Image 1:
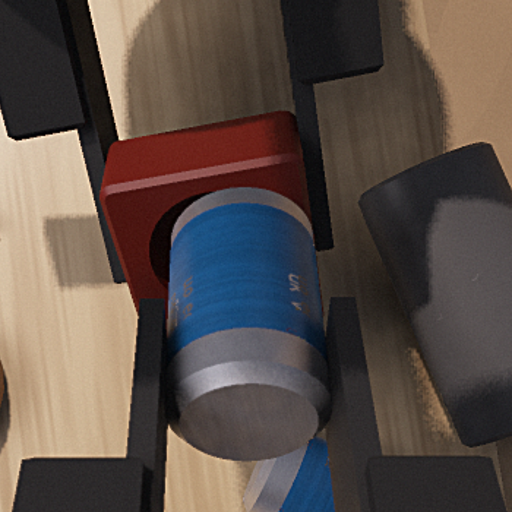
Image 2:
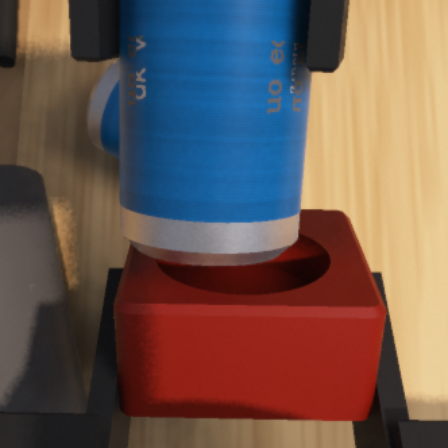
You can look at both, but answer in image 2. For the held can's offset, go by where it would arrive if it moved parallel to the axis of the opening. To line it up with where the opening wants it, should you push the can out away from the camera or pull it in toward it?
Push out
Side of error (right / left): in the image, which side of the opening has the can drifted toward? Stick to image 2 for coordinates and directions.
Left
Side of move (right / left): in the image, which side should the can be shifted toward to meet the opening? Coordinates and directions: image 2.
Right
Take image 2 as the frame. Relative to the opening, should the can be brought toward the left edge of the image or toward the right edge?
It should be brought toward the right edge.
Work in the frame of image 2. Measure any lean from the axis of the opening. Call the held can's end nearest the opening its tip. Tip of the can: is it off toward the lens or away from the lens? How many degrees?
Toward the lens, 10°
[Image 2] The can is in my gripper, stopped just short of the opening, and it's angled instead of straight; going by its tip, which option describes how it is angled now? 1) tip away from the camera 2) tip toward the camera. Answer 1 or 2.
2
